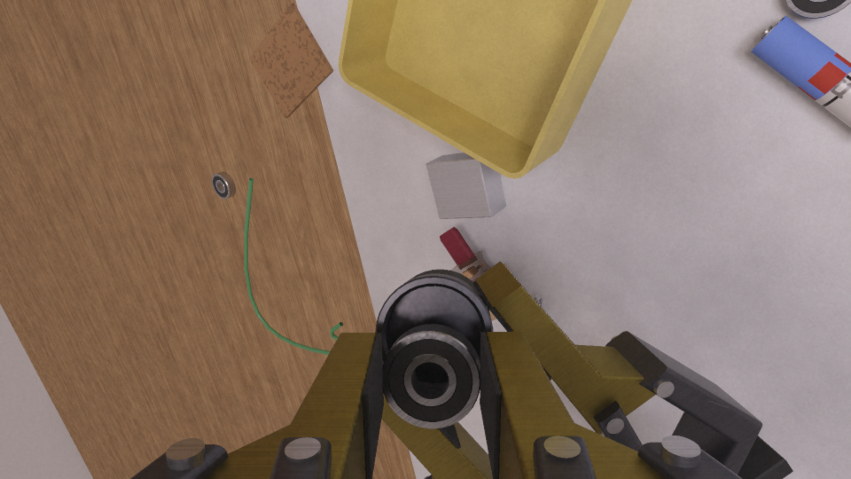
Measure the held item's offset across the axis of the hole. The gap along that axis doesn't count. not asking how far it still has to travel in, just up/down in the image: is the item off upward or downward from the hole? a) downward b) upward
a

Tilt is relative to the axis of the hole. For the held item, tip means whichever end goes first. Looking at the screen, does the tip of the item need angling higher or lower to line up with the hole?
Lower

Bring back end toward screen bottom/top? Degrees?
Toward screen top, 4.2°
